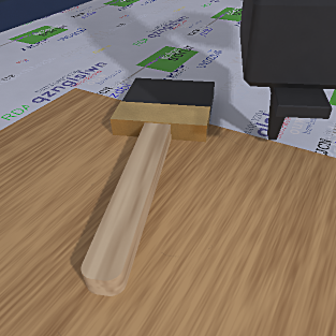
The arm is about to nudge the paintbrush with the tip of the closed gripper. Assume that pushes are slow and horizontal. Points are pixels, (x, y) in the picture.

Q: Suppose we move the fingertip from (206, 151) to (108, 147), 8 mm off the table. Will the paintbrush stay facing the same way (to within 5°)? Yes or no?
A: No
